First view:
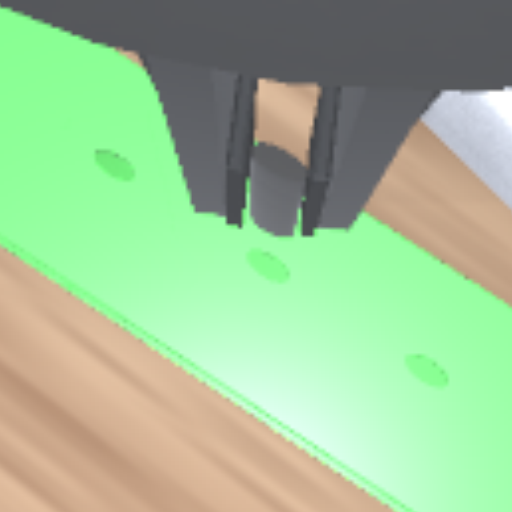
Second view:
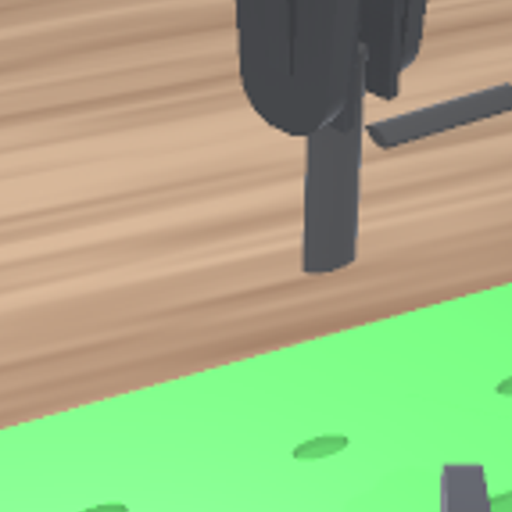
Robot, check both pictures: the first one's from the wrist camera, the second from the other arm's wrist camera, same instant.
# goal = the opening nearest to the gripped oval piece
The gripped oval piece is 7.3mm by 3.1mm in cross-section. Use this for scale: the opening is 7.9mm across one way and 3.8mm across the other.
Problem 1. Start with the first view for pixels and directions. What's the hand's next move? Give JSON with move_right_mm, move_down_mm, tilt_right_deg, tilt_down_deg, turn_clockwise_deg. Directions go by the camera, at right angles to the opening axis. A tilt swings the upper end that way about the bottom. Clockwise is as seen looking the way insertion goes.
{"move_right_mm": 0.3, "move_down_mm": 0.0, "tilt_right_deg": 0, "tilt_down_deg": 0, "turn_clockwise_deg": 3}

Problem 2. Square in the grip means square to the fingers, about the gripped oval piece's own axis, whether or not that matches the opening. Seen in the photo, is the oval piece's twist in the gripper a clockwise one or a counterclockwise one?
It's a clockwise twist.
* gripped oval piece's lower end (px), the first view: (271, 222)
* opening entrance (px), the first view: (268, 266)
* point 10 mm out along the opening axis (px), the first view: (269, 253)
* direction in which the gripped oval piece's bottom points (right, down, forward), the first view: [-0.04, 0.23, 0.97]
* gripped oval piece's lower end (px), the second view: (329, 263)
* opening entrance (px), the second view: (320, 447)
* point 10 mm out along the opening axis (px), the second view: (322, 388)
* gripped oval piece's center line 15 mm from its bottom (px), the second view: (333, 161)
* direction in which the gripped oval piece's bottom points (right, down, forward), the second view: [-0.04, 0.84, 0.54]
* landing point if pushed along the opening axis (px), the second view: (321, 445)
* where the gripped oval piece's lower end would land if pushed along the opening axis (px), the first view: (266, 266)
